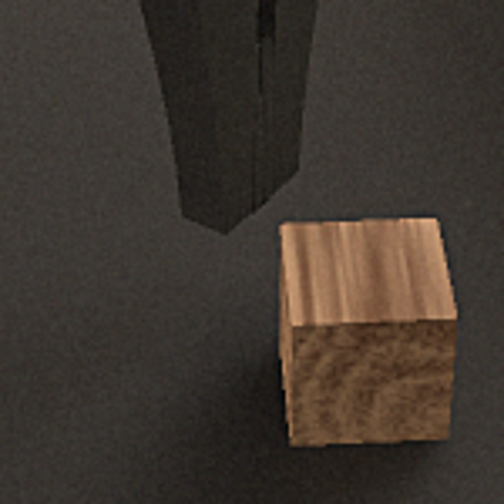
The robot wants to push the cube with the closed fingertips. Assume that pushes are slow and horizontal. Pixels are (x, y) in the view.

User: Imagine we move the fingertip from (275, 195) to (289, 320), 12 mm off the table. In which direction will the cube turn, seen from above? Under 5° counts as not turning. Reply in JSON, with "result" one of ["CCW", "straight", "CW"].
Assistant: {"result": "CCW"}
